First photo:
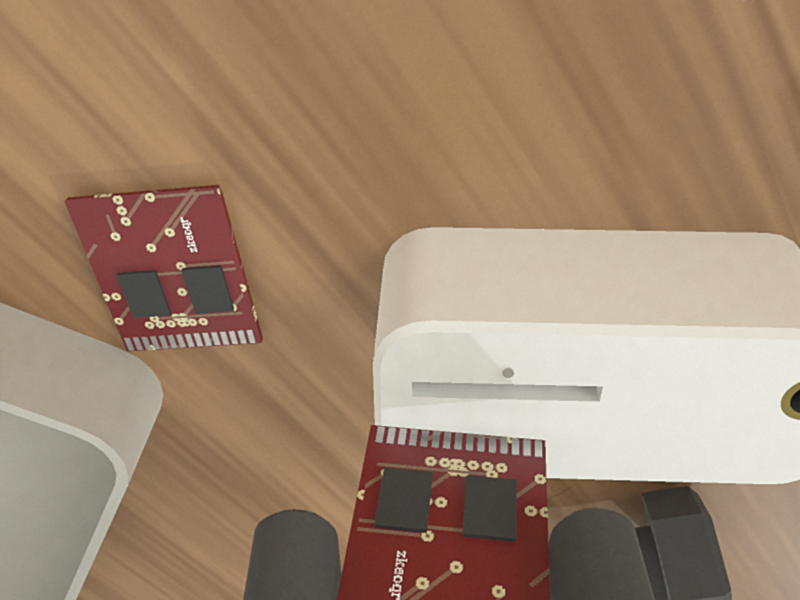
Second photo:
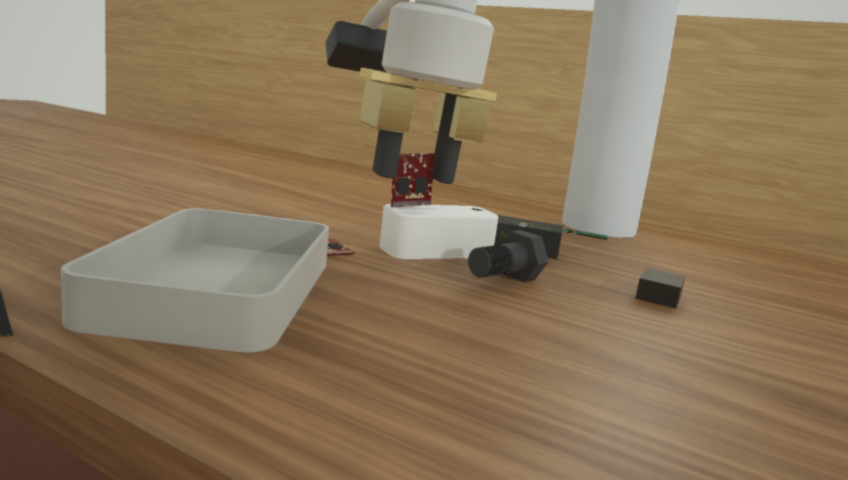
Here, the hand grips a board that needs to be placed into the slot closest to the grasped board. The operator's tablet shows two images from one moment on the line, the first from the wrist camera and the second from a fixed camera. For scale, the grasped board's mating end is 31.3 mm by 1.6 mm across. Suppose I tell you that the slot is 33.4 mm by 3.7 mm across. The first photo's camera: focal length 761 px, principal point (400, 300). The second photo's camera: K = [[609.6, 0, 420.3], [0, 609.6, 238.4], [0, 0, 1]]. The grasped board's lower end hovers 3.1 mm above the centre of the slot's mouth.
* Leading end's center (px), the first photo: (457, 434)
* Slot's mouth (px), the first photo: (506, 391)
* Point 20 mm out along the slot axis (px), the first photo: (515, 479)
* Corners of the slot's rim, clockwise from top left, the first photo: (411, 381), (603, 386), (599, 401), (411, 397)
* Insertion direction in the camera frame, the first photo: [0.04, -0.59, 0.81]
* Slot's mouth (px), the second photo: (416, 208)
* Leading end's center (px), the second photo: (410, 206)
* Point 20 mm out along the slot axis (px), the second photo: (419, 181)
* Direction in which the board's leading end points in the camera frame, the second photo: [-0.08, 0.94, 0.34]
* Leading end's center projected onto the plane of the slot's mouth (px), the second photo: (410, 210)
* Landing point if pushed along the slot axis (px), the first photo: (456, 422)

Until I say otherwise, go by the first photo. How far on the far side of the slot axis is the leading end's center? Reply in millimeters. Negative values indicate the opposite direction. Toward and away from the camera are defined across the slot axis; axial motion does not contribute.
6.9

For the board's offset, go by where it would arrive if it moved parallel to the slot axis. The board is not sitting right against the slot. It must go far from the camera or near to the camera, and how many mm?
Near to the camera, by 6.9 mm.

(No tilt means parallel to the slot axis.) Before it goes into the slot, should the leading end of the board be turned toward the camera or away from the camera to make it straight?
away

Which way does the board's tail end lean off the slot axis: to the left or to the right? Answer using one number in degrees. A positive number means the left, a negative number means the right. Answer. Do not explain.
5.0

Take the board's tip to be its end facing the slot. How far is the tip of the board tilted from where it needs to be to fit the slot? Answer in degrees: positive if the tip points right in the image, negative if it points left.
+5.0°

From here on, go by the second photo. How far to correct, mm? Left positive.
-4.1 mm

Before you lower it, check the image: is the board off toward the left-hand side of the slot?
Yes

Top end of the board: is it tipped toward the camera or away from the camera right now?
toward

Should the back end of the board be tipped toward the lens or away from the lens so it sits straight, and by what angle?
Away from the lens, 5.9°
